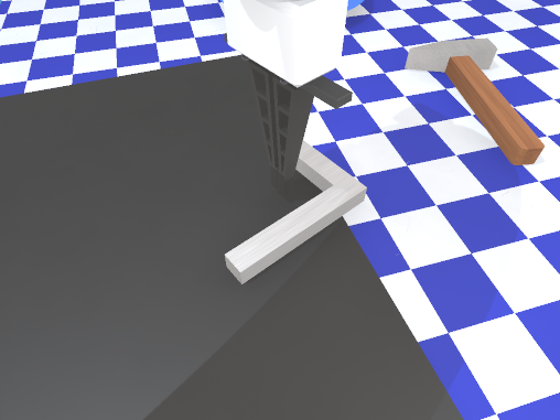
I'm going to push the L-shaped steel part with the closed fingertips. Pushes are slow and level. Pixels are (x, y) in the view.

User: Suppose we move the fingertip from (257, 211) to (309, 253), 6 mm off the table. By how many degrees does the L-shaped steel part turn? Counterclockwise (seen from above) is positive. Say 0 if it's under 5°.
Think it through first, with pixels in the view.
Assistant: In the view, it goes mostly right.
The center of mass is at (303, 198).
The push's line passes below the center of mass.
Pushing right, below the center of mass, turns it counterclockwise.
Answer: 28
